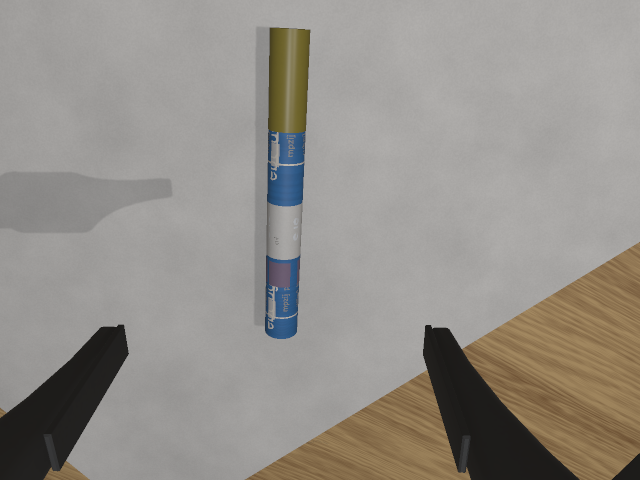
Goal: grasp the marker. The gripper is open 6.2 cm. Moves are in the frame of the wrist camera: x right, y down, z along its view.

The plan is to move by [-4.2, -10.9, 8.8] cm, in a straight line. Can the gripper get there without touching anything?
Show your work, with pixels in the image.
Path of the gripper's tip: [275, 339] to [183, 4]
Height above the table: 14.0 cm to 1.7 cm
Nothing is in the way.
Answer: Yes.
